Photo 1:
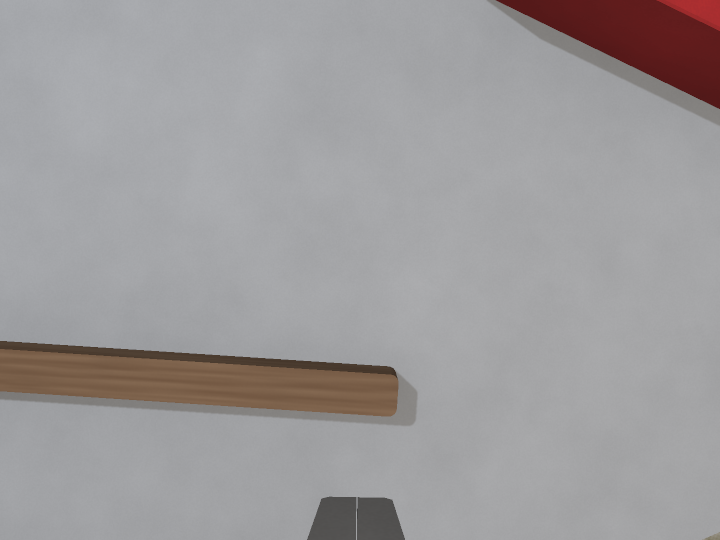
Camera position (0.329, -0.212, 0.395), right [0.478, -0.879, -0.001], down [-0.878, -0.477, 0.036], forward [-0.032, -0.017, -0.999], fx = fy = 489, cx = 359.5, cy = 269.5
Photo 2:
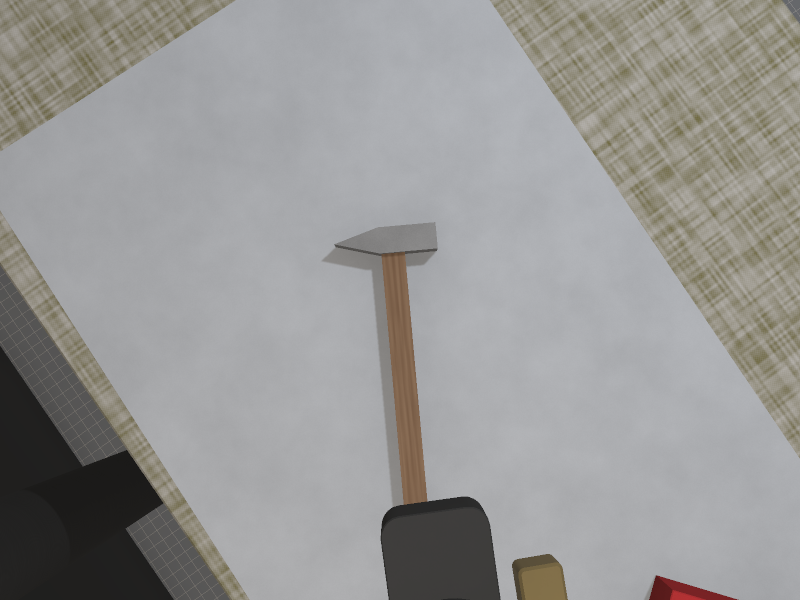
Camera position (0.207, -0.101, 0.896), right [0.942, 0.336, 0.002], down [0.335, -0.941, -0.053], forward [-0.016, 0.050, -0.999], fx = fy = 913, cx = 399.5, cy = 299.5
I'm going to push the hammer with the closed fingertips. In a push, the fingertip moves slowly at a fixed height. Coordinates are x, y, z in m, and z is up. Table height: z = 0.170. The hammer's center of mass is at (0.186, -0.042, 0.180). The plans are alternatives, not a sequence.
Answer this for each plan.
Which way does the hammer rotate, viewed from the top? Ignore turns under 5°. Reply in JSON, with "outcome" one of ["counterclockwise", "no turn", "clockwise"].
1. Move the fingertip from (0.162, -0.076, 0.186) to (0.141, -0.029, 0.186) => {"outcome": "clockwise"}
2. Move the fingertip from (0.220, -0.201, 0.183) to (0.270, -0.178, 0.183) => {"outcome": "counterclockwise"}
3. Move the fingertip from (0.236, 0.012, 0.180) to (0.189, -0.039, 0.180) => {"outcome": "no turn"}
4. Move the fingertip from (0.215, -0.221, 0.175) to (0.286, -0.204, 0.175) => {"outcome": "counterclockwise"}
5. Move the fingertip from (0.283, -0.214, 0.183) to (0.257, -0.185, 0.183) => {"outcome": "no turn"}
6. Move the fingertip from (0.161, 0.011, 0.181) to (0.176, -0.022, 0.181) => {"outcome": "no turn"}
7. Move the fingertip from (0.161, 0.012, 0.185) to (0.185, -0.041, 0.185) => {"outcome": "no turn"}
